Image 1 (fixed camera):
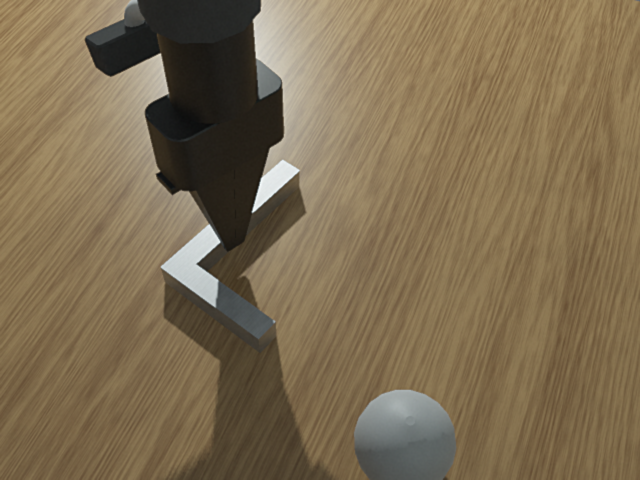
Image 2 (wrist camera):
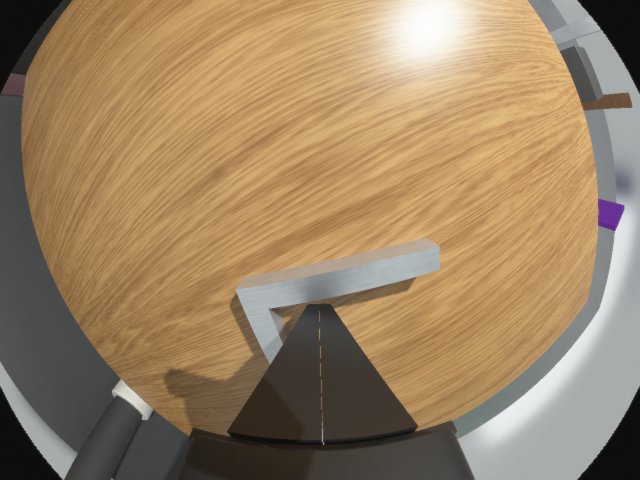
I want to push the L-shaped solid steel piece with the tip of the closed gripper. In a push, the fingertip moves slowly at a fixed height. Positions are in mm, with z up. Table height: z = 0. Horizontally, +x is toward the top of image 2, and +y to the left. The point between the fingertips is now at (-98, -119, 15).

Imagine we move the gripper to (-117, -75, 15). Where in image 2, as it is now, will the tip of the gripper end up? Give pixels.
(260, 326)

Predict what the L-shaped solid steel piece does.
It slides along with almost no turn.

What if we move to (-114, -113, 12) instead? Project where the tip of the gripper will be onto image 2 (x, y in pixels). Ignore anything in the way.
(310, 322)

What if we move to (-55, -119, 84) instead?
(321, 310)

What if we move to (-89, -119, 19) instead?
(319, 299)

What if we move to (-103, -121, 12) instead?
(321, 309)
